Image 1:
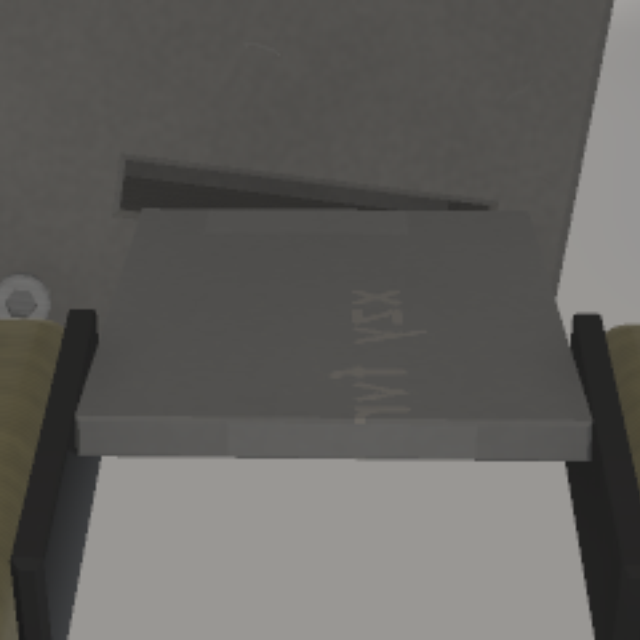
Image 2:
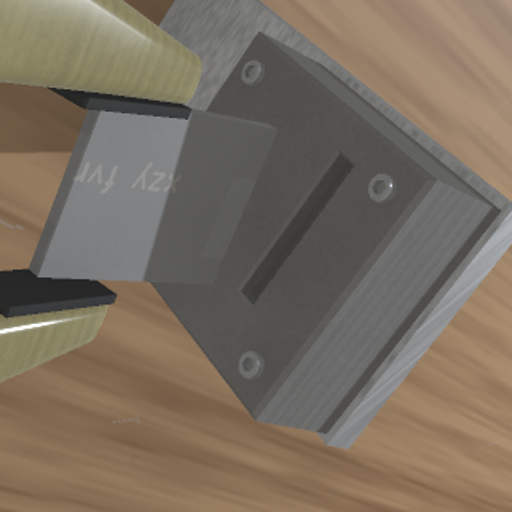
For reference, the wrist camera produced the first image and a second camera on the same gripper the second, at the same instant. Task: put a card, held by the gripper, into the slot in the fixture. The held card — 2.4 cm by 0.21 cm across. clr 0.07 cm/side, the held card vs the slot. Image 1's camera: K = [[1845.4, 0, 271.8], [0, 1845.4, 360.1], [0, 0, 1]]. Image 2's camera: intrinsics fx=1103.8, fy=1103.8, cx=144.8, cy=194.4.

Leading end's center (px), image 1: [334, 224]
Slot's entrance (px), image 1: [307, 208]
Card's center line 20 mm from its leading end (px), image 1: [333, 344]
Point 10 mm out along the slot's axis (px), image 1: [327, 241]
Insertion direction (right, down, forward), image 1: [-0.11, -0.29, 0.95]
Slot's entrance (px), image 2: [293, 229]
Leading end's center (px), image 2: [240, 205]
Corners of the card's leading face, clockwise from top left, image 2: [268, 124], [279, 130], [213, 284], [203, 277]
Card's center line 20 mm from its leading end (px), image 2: [137, 193]
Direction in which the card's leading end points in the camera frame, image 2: [0.71, 0.08, 0.70]
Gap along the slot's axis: 10.9 mm
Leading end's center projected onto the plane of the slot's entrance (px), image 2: [289, 223]
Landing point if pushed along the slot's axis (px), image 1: [312, 190]
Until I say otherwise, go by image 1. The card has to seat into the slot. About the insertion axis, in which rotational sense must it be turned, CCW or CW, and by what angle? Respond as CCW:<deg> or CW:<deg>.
CW:9
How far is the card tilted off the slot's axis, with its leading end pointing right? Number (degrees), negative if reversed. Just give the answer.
+8
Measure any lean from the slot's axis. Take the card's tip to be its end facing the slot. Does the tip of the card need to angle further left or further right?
Further left
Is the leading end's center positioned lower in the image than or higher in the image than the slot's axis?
Higher
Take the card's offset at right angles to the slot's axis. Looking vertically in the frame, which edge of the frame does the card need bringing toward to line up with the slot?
The bottom edge
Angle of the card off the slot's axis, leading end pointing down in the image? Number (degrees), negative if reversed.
-6
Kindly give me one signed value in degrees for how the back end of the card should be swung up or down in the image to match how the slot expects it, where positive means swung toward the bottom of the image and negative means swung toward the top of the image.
-6°
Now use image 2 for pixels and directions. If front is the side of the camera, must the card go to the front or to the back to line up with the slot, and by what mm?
To the front, 1.2 mm.
